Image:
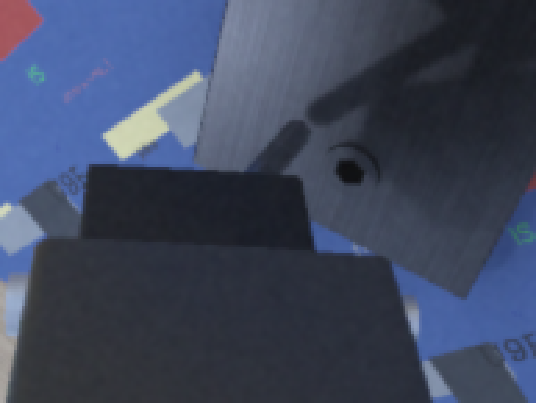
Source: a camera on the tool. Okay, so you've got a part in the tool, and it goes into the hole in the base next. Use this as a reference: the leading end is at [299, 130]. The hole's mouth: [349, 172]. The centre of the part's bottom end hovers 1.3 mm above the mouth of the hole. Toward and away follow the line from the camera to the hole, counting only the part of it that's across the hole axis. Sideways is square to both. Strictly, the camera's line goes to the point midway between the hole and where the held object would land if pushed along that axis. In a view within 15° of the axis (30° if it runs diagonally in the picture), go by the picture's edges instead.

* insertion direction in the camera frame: [0.49, -0.64, 0.59]
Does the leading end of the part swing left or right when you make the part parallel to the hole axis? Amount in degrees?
1° left
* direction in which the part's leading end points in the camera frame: [0.51, -0.63, 0.58]
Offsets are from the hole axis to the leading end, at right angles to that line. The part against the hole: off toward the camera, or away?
toward the camera
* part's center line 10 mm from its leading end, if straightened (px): [267, 169]
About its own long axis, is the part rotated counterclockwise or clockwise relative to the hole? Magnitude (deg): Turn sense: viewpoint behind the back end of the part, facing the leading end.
Unclear from this view: probably between 6° clockwise and 24° counterclockwise. I'd look again from closer, or from another side.
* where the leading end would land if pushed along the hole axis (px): [303, 125]
